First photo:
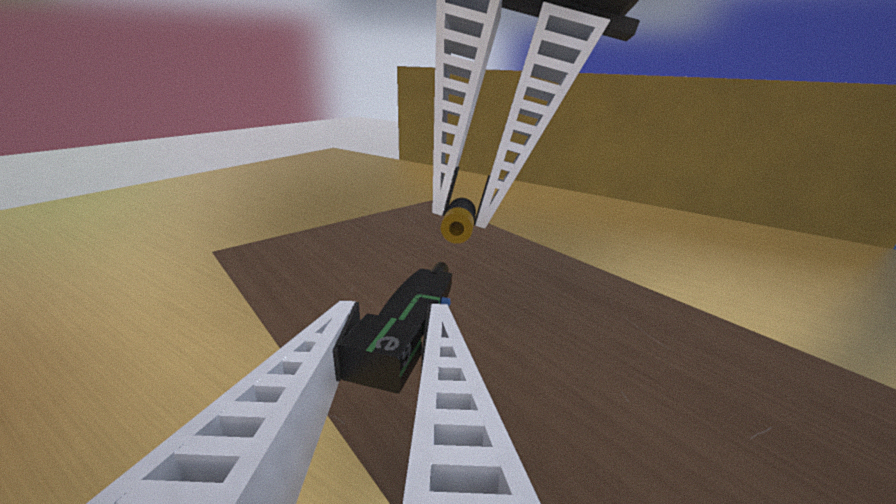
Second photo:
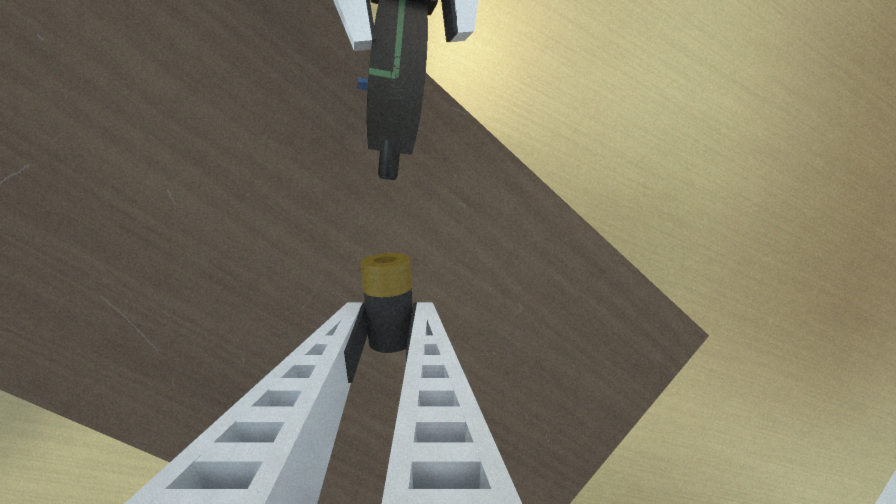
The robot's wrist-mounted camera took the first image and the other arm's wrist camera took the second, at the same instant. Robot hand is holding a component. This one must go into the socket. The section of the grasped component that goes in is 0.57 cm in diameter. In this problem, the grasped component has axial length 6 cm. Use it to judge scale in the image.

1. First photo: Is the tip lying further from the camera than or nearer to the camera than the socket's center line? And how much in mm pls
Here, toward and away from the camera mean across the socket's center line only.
further, 8.5 mm

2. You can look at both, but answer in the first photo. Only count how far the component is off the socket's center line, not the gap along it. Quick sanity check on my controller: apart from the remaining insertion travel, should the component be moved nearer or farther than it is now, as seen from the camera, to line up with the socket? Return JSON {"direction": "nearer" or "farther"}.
{"direction": "nearer"}

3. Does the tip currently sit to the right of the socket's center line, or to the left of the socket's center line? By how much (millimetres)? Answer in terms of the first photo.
left, 0.7 mm

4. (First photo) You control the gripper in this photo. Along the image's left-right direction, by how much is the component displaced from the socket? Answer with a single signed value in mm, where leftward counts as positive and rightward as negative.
+0.7 mm

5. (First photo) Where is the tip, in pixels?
(442, 267)

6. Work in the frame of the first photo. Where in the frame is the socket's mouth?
(456, 228)

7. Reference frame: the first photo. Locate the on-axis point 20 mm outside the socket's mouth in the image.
(450, 246)

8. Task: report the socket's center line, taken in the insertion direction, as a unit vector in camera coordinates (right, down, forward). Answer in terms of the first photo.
[0.12, -0.39, 0.91]

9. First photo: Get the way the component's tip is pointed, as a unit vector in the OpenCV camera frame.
[0.28, -0.37, 0.88]

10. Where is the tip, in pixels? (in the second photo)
(387, 179)

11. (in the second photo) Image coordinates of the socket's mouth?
(385, 259)

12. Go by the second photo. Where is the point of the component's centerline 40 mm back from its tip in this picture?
(401, 25)

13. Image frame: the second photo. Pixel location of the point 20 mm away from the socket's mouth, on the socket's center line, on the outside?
(379, 187)

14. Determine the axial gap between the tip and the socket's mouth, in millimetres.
21.5 mm

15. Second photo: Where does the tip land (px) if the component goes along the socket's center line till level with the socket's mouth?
(392, 251)

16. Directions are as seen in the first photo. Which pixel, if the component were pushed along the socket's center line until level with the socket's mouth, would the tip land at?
(449, 245)

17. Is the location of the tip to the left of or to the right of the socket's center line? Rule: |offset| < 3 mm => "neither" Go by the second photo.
neither
